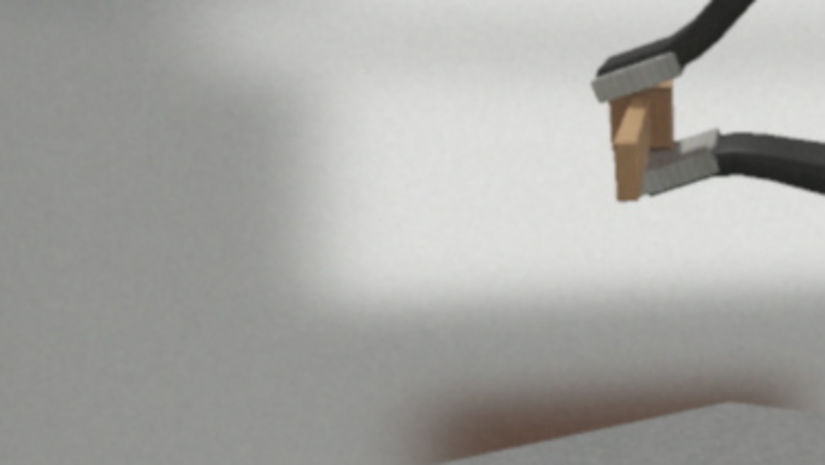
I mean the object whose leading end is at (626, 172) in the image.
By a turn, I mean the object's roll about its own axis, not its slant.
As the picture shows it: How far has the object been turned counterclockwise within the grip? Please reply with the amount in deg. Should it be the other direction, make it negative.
-19
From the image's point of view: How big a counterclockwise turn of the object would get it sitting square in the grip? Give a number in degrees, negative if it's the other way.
+19
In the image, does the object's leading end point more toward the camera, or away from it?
toward
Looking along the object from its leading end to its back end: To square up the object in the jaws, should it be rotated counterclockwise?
yes
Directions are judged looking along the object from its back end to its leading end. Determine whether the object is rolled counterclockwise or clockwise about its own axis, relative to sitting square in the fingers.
counterclockwise
